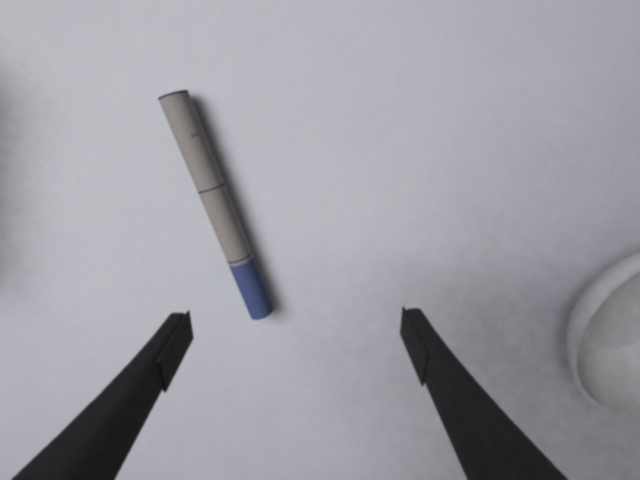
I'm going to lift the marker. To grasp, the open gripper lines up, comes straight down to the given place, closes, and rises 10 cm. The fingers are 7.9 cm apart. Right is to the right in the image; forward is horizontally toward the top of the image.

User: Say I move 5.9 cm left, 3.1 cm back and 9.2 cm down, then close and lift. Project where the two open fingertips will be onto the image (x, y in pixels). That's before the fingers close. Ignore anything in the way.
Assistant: (152, 284) and (272, 282)

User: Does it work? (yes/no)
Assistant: yes
